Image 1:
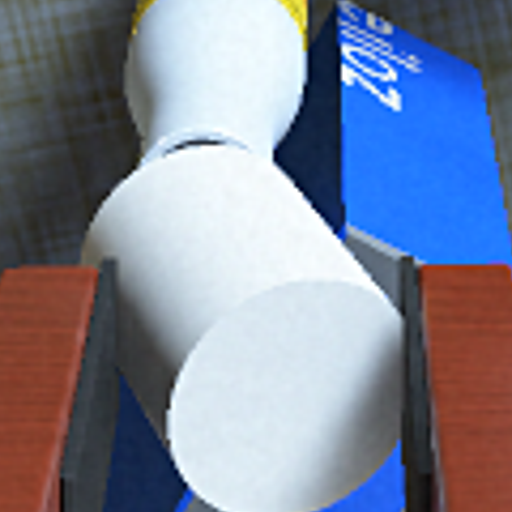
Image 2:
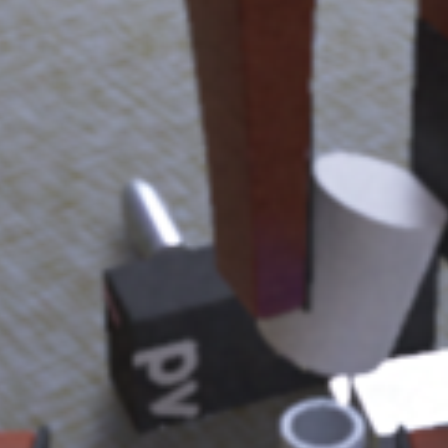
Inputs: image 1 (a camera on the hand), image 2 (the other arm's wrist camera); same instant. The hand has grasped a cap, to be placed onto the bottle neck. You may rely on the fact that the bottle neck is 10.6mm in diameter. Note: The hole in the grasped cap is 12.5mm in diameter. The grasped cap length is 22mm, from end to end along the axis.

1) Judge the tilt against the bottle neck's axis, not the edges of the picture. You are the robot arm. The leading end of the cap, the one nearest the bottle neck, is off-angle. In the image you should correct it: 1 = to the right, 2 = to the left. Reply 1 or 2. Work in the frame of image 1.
1

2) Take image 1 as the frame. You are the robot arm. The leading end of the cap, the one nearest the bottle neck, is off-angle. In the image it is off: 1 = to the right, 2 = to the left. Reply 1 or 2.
2

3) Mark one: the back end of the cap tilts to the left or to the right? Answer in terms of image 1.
right

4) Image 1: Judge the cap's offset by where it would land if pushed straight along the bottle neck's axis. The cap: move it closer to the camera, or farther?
Farther

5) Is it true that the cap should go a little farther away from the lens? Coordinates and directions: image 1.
Yes

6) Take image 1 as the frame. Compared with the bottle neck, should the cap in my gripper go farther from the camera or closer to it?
It should go farther from the camera.
